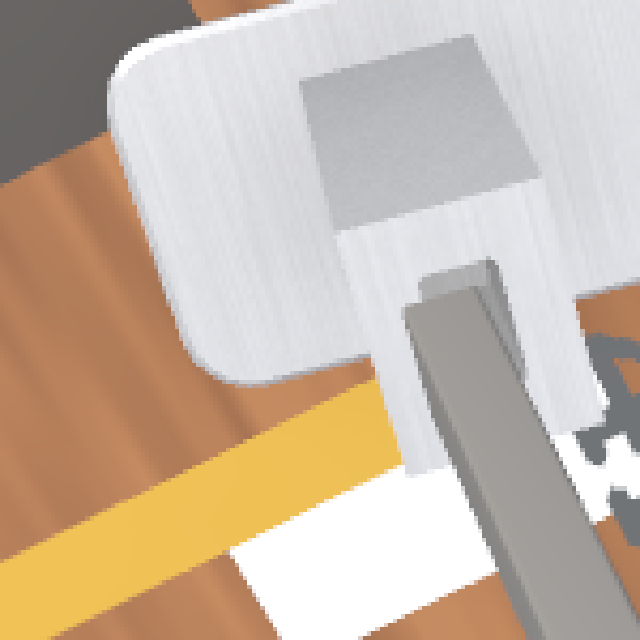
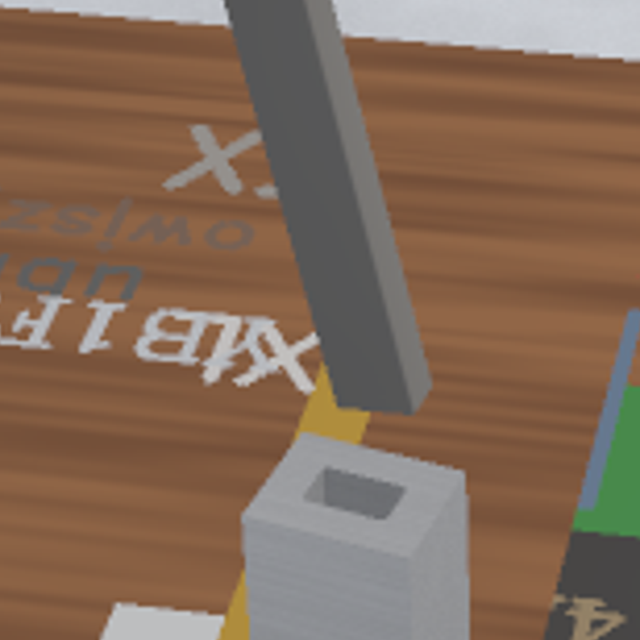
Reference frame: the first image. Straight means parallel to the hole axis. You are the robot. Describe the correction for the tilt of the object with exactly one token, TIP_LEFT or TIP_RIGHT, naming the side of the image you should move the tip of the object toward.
TIP_RIGHT
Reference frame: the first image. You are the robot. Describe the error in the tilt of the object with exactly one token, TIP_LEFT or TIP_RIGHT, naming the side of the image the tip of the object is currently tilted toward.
TIP_LEFT
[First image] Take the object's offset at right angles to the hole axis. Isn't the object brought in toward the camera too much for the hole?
Yes
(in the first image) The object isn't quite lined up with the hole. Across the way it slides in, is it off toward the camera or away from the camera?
toward
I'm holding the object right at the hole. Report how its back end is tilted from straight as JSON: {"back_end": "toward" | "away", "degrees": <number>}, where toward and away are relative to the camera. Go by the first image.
{"back_end": "away", "degrees": 10.0}
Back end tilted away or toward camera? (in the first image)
away
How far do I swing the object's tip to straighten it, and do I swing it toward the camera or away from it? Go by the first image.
10.0°, away from the camera
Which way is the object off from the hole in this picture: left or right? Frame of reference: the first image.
left
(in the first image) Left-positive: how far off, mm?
1.7 mm
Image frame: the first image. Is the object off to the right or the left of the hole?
It's off to the left.
